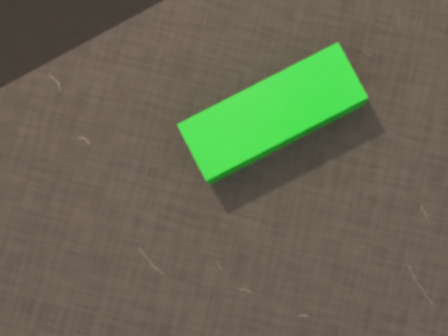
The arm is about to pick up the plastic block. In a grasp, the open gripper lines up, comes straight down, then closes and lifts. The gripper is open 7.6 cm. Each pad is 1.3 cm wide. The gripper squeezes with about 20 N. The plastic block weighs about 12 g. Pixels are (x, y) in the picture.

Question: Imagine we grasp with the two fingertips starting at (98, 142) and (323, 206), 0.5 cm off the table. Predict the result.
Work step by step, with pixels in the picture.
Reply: Way in: clear.
The fingers overlap it by 0.6 cm from their tips.
They meet a corner or a slope.
That's too steep for friction to hold.
Answer: It slips out as the fingers close.
